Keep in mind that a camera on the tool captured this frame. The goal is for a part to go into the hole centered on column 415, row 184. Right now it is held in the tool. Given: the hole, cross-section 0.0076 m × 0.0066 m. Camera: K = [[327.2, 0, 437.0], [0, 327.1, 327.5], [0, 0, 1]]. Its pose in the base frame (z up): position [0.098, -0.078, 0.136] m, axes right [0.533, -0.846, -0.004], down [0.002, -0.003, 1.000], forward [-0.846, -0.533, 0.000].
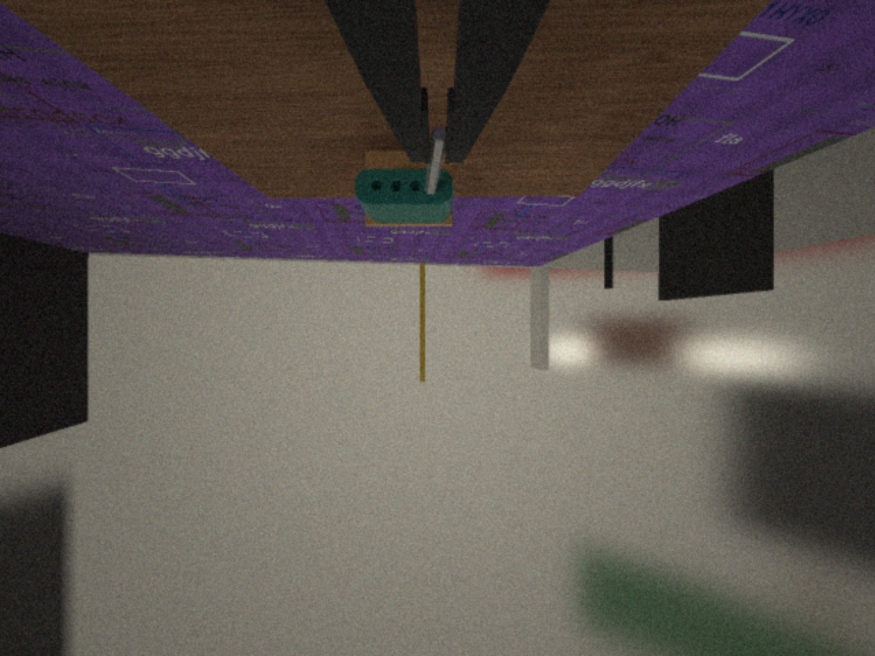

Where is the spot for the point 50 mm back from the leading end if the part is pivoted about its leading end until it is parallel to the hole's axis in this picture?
(427, 144)
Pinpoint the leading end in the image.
(430, 189)
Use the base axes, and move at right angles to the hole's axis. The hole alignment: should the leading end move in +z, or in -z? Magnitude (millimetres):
-z, 7.0 mm
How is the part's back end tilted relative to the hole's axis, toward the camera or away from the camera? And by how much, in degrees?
Toward, 4 deg
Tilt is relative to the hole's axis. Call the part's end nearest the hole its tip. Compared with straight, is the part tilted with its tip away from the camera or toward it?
It's tilted with its tip away from the camera.
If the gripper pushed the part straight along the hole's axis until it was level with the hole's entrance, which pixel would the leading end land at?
(430, 195)
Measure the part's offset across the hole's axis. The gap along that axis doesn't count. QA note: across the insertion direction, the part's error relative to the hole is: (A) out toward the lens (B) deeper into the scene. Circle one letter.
A
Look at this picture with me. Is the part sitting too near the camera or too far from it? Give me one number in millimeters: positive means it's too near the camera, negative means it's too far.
+8.0 mm
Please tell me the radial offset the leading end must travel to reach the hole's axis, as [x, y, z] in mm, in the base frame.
[-5.2, 8.2, -7.0]
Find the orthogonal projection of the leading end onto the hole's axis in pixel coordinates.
(414, 178)
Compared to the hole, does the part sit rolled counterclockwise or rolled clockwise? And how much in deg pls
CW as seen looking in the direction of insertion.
Unclear from this view: somewhere between 12 deg clockwise and 17 deg counterclockwise. I'd look again from closer, or from another side.
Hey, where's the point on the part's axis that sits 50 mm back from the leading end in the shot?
(436, 150)
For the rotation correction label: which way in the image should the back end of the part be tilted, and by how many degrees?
Left, 5°
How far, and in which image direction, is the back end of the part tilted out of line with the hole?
5° to the right
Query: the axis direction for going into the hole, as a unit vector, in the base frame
[-0.85, -0.53, 0.00]
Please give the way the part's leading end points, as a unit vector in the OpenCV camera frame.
[-0.08, -0.05, 0.99]
